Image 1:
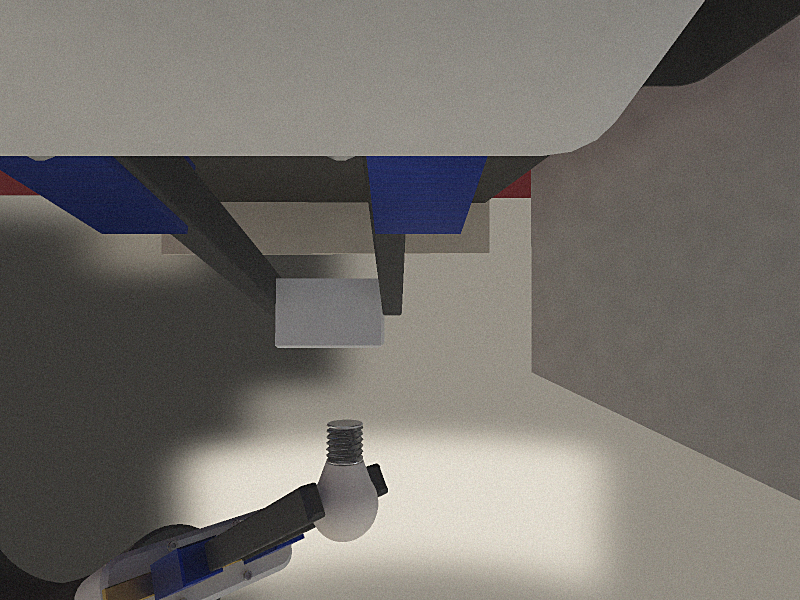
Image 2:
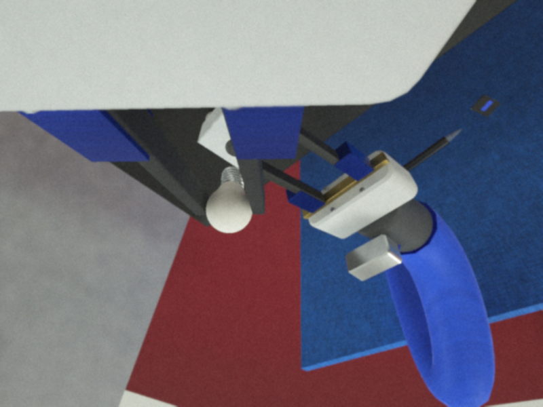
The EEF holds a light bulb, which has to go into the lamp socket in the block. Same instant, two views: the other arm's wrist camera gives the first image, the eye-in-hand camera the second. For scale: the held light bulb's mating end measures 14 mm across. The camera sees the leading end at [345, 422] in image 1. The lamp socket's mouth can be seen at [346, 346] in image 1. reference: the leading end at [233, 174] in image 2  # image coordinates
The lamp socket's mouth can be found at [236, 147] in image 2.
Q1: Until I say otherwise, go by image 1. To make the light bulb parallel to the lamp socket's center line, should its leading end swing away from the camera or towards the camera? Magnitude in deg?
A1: 0°
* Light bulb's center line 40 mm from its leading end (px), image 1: [344, 532]
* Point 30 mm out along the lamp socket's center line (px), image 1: [346, 426]
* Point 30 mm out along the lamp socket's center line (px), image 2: [232, 176]
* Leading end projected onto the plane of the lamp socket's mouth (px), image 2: [236, 147]
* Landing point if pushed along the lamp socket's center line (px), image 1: [345, 346]
